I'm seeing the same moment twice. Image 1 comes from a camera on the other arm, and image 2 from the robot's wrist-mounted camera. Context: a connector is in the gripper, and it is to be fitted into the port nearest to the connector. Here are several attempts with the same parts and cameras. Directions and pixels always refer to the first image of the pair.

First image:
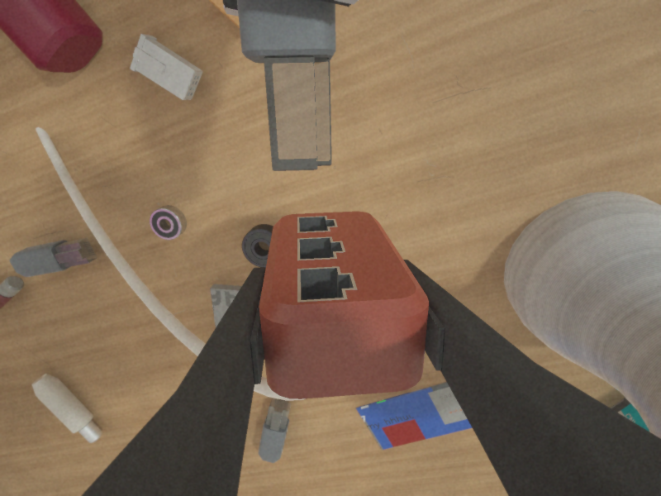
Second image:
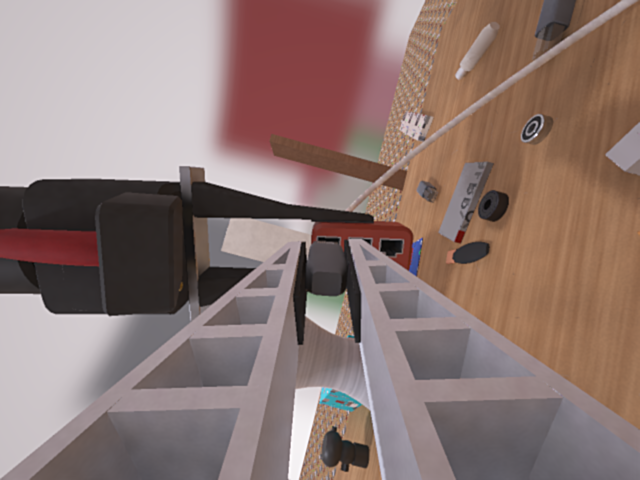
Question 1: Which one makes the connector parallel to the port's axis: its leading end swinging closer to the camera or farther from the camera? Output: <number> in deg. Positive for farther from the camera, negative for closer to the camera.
0

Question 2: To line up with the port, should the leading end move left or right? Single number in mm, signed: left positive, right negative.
-3.2

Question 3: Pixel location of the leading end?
(296, 164)

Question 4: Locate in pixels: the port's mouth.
(320, 282)

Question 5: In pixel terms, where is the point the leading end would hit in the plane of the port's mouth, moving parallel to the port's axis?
(303, 289)

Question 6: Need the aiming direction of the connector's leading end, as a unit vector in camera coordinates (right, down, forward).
[0.02, 0.93, 0.37]

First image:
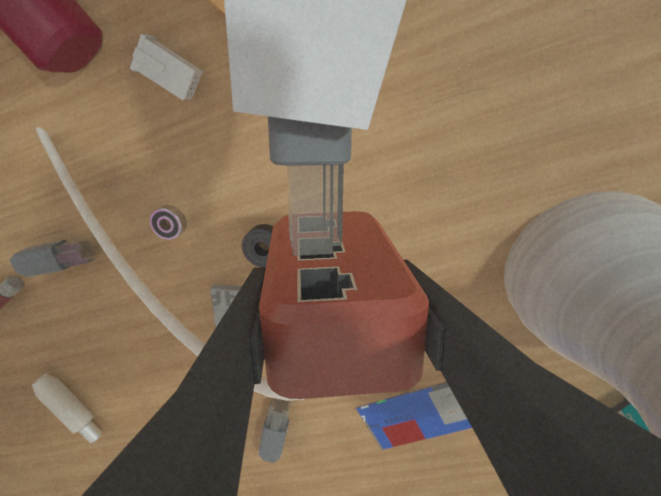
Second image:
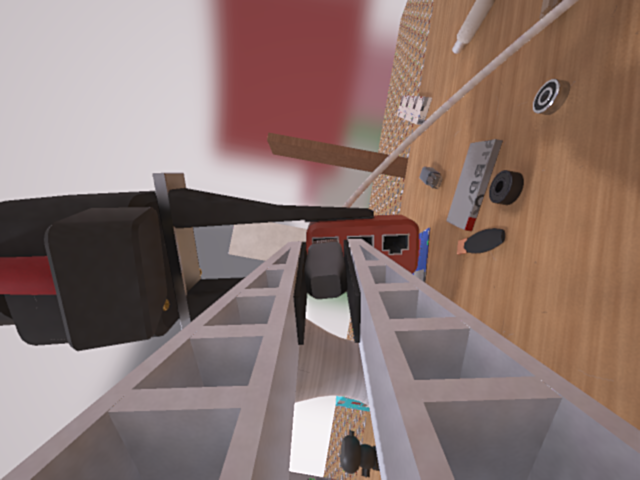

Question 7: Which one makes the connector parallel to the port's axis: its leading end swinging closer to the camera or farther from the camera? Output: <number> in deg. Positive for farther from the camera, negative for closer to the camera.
0

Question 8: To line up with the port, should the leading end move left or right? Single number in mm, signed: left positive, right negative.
-1.7

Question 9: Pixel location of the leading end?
(309, 242)

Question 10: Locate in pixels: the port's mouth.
(320, 282)

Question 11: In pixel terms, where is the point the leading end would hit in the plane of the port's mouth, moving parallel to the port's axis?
(311, 282)

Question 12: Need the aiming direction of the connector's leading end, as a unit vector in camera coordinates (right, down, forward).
[-0.01, 0.93, 0.38]
